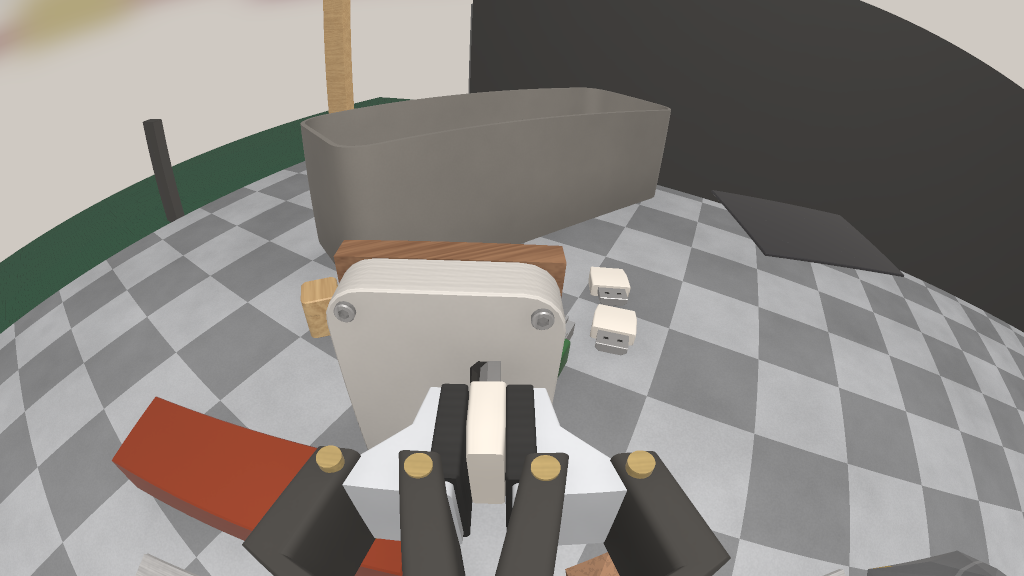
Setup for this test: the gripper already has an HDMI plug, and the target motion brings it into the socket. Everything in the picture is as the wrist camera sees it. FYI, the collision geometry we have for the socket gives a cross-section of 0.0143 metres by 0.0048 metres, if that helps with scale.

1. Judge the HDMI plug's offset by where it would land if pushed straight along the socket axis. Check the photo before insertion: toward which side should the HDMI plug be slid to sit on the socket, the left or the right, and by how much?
The left, 2.6 mm
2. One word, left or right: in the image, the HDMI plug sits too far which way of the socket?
right
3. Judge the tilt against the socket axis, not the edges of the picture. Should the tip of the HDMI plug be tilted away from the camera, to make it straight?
No
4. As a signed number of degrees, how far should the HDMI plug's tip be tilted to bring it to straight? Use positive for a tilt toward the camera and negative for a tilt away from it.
+3°
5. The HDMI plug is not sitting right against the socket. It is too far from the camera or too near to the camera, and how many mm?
Too near to the camera, by 2.2 mm.
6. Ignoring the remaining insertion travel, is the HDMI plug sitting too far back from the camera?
No.
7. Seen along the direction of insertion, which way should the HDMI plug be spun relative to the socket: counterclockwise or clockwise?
It should be spun clockwise.
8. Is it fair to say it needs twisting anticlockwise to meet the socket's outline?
No
